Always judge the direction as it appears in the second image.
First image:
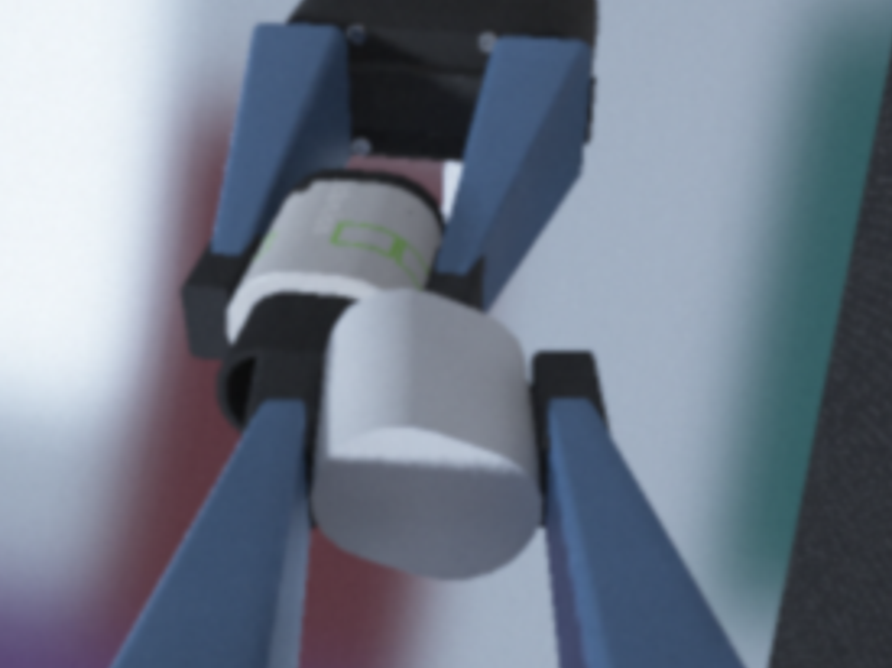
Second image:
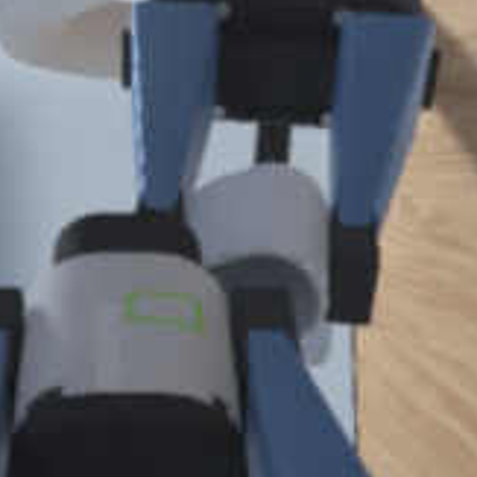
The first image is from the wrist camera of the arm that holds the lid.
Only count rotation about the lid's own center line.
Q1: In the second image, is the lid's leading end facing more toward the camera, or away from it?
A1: Toward

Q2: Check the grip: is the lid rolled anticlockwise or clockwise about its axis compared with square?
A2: Anticlockwise
